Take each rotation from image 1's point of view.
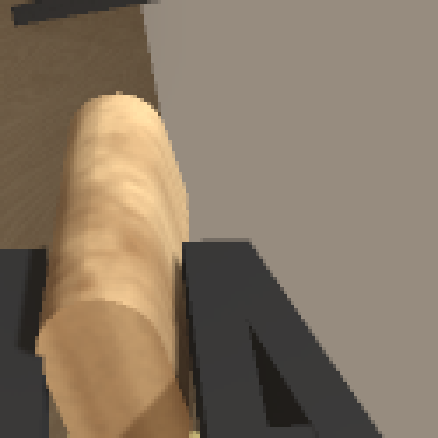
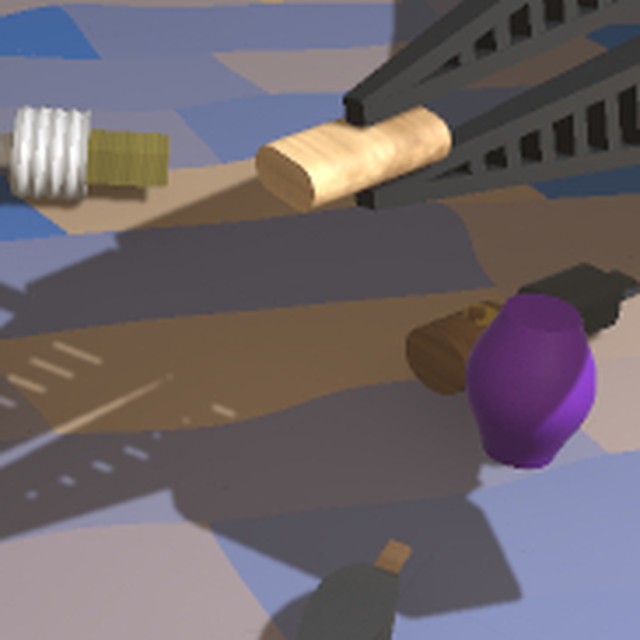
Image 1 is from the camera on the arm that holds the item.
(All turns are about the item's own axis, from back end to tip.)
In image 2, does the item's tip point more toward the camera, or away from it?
toward
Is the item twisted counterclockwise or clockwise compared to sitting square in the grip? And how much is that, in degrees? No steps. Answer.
16° counterclockwise
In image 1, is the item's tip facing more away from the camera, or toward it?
away
